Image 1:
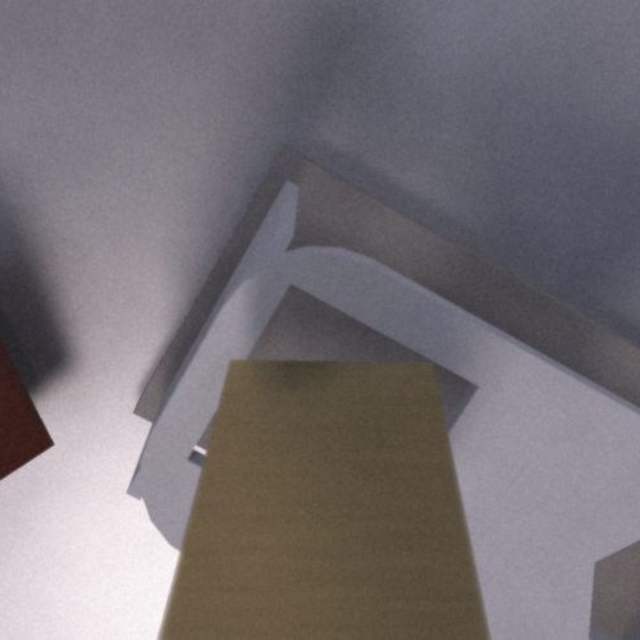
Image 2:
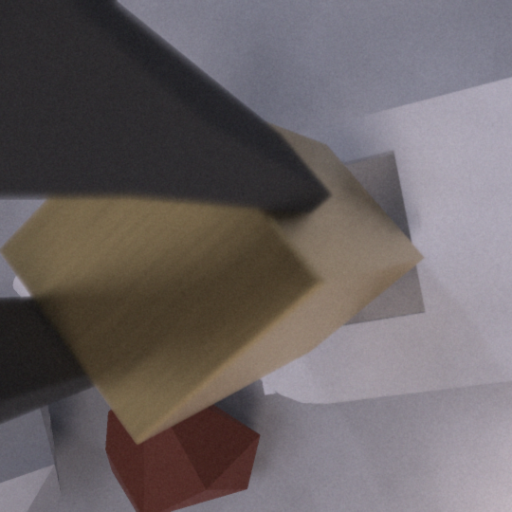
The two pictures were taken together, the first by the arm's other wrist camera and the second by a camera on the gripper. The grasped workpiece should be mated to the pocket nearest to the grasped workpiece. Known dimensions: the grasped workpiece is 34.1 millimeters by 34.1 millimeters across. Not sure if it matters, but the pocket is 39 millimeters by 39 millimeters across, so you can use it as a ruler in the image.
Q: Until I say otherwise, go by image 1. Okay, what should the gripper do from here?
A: Twist the grasped workpiece 29 degrees clockwise, as seen from its back end. Then guide it straight in.
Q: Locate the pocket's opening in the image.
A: (331, 423)
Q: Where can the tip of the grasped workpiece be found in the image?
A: (330, 451)
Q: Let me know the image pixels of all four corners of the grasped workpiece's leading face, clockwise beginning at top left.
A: (234, 361), (429, 364), (421, 535), (237, 532)
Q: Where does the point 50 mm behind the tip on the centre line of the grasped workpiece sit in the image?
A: (326, 628)
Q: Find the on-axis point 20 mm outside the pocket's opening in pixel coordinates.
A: (332, 472)
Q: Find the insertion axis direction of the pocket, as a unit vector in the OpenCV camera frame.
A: [-0.01, -0.29, 0.96]
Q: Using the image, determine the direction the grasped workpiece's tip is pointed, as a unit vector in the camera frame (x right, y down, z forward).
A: [0.01, -0.32, 0.95]
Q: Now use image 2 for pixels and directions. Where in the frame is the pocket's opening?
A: (330, 246)
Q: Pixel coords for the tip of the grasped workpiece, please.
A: (319, 248)
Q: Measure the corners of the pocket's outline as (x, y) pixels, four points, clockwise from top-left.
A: (242, 186), (393, 150), (425, 312), (270, 337)
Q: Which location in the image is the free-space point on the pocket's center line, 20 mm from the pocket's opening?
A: (307, 245)
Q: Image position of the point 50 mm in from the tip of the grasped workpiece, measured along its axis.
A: (245, 255)
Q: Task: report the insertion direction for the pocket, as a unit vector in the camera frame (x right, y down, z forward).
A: [0.39, 0.00, 0.92]
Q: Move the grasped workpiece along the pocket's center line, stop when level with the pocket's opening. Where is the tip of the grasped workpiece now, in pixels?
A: (330, 249)
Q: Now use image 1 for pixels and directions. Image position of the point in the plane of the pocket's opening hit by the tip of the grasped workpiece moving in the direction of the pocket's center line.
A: (330, 426)
